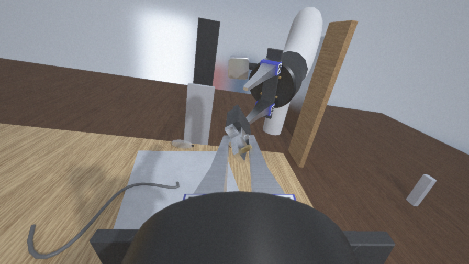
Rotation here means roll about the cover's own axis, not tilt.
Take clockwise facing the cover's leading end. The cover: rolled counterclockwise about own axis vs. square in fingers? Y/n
no
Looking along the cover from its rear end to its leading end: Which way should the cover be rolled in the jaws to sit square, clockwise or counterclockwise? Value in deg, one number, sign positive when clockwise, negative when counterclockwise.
+30
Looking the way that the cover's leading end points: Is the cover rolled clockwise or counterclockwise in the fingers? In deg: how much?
counterclockwise, 30 degrees
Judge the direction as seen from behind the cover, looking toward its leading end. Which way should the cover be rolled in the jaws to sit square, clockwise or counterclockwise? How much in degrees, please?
clockwise, 30 degrees
